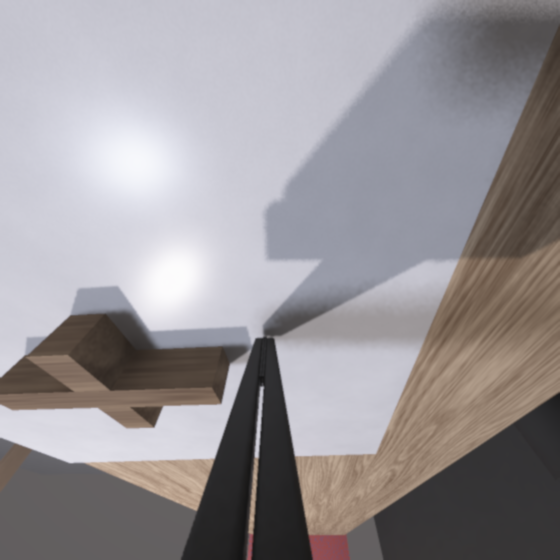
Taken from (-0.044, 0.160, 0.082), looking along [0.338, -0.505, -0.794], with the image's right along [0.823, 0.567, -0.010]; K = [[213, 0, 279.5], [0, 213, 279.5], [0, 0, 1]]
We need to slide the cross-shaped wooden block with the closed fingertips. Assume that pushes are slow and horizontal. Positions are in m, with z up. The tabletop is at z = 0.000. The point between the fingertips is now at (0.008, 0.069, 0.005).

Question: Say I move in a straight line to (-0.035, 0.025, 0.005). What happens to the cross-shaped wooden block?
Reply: It slides along with almost no turn.

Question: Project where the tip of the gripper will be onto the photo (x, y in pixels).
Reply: (168, 352)
